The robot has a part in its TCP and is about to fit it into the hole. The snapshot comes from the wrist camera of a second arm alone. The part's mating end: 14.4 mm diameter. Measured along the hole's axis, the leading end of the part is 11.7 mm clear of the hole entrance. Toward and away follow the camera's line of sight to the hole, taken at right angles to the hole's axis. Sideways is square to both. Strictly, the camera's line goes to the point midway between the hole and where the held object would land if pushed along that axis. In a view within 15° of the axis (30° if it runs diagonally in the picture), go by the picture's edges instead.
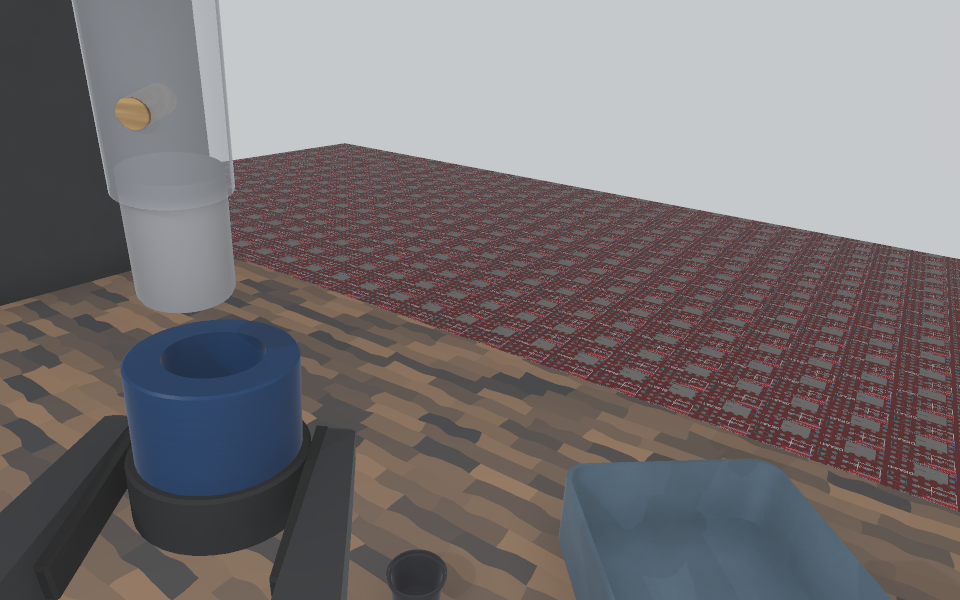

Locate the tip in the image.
[187, 290]

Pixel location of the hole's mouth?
[214, 353]

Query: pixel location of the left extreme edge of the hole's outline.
[160, 359]

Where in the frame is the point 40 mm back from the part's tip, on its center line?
[150, 17]

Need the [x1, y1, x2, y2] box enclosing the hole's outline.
[160, 331, 265, 378]

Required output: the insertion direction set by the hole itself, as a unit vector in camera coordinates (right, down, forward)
[-0.09, 0.92, 0.39]

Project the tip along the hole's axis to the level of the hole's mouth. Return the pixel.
[194, 355]

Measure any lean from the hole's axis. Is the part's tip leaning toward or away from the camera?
It's leaning away from the camera.

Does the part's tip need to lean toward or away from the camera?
It needs to lean toward the camera.

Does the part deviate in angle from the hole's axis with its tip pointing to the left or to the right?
Right

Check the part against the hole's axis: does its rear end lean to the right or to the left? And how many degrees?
Left, 1.6 deg
